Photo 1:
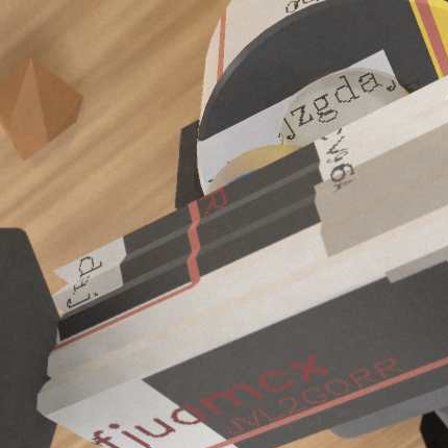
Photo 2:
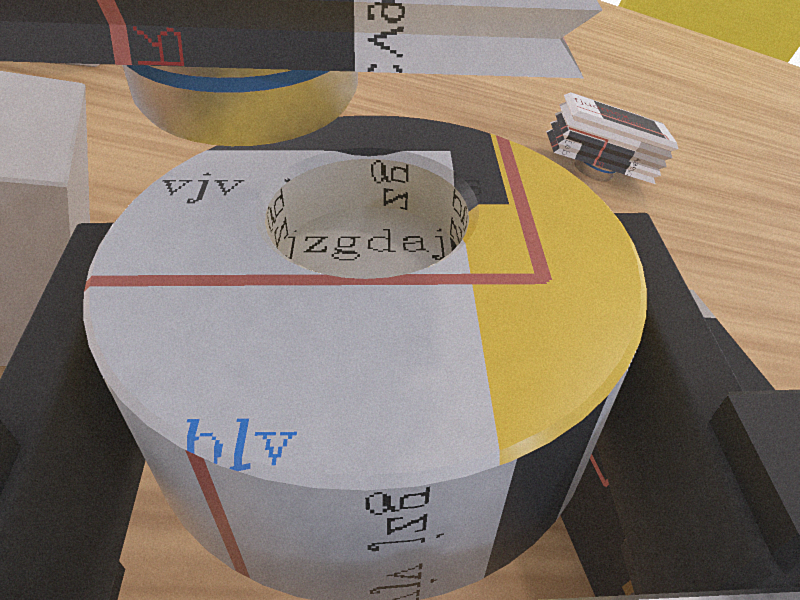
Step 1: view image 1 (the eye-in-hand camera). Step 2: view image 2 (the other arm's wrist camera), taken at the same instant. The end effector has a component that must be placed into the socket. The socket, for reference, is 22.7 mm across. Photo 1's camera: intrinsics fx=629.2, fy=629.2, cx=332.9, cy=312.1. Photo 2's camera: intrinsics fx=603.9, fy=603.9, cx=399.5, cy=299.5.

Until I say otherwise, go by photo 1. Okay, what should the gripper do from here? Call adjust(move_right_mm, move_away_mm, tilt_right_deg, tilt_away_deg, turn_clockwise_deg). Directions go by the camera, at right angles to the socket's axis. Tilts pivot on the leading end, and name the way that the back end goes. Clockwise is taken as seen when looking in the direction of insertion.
adjust(12.1, -1.3, -2, -2, 0)
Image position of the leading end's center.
x=279, y=204
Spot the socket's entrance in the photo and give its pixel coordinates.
x=352, y=142
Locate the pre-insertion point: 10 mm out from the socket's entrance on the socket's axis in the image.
x=359, y=180
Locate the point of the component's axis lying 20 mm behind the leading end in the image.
x=292, y=307
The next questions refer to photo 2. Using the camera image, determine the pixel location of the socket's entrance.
x=367, y=204
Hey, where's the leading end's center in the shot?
x=249, y=89
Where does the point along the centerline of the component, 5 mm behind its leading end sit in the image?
x=241, y=39
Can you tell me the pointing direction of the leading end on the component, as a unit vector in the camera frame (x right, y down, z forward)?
[-0.04, 0.69, 0.73]
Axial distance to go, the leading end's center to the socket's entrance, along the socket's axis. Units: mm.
11.8 mm
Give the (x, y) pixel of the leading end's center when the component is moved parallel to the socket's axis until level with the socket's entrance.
x=265, y=188
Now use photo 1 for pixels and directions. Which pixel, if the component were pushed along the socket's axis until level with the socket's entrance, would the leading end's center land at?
x=277, y=158
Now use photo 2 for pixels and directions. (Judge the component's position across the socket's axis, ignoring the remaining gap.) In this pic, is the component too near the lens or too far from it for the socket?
Too far
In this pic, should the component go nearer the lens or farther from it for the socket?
Nearer
